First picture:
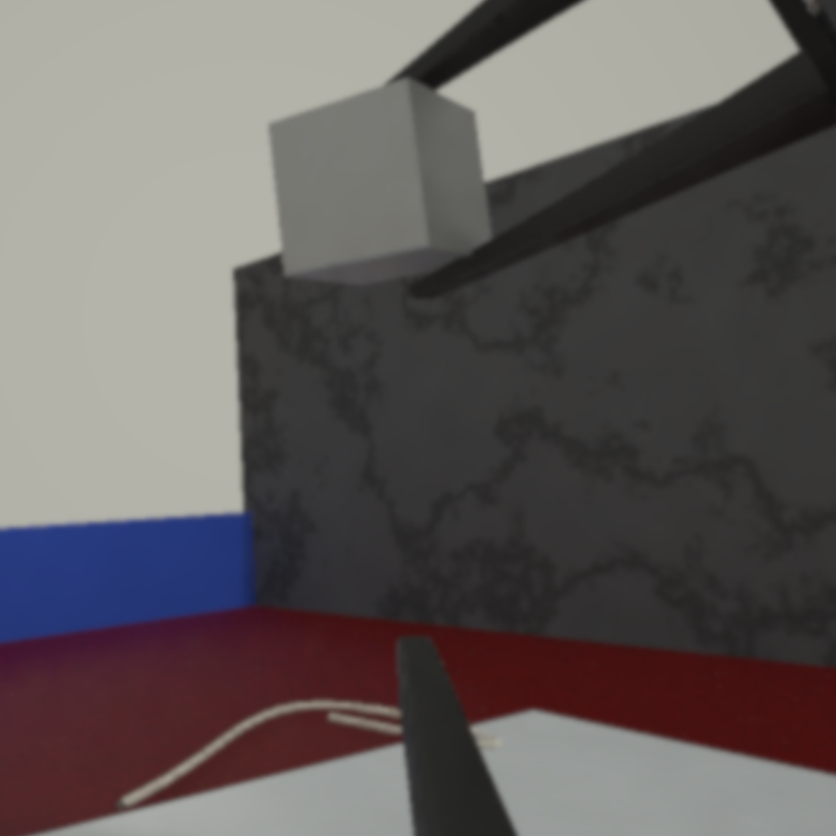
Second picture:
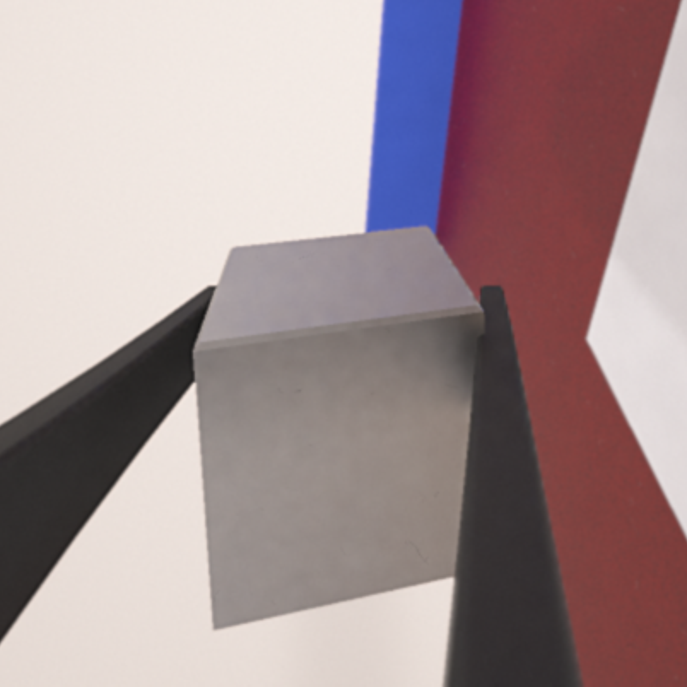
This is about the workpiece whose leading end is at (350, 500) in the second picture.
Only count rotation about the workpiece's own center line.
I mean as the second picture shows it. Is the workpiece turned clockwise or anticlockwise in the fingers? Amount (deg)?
Anticlockwise, 17.6°
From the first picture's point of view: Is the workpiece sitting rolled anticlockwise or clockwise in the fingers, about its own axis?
Clockwise
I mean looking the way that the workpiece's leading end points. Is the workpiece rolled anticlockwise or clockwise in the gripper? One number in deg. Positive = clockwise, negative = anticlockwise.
-17.6
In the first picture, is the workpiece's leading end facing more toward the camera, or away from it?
Toward
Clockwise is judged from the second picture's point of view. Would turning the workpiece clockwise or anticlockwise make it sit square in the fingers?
Clockwise
